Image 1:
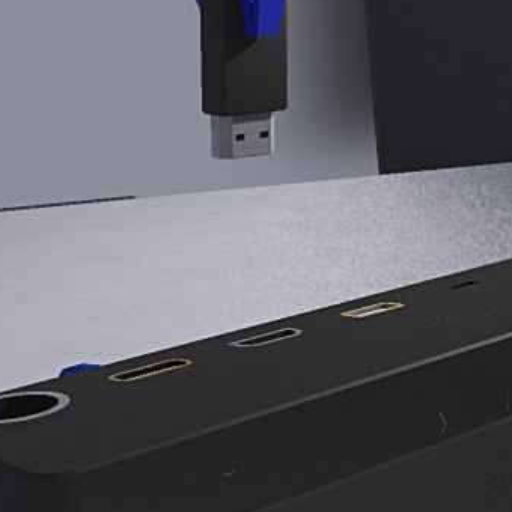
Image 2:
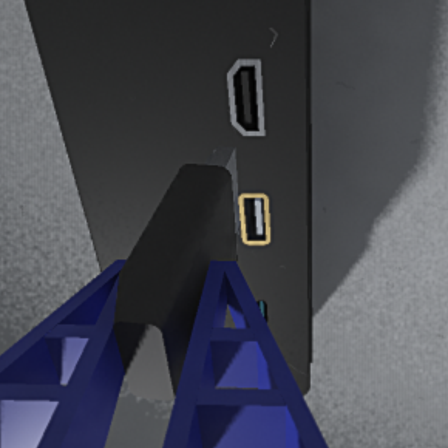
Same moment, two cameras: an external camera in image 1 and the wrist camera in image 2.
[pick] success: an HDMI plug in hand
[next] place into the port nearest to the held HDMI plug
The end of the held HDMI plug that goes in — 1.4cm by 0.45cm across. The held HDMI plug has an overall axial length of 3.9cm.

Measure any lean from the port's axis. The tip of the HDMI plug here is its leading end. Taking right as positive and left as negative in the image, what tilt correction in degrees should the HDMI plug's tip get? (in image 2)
-6°
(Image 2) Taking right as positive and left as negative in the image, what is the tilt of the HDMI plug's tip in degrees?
6°
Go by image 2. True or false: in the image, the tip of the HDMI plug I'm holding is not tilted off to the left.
True
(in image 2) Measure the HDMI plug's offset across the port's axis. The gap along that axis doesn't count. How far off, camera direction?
1 mm too close to the camera.
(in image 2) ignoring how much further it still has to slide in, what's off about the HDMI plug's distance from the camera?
it's too close
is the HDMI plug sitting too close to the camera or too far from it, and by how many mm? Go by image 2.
too close to the camera, 1 mm
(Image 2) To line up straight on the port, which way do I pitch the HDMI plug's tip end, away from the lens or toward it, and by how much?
Away from the lens, 3°
